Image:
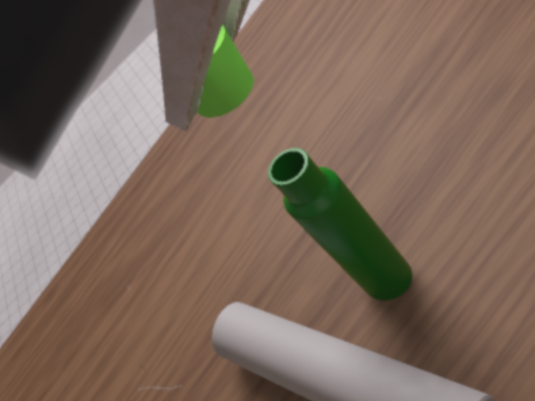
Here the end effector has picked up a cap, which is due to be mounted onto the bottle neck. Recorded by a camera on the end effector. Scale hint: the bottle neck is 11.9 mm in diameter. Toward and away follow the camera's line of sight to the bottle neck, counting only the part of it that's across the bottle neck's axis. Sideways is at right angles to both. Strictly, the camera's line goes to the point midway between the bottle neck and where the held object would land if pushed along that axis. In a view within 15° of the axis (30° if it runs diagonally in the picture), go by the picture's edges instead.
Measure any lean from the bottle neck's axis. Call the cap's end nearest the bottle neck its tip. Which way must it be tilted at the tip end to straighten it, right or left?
right
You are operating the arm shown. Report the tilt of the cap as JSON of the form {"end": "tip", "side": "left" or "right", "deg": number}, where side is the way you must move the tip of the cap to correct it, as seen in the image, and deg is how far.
{"end": "tip", "side": "right", "deg": 6}
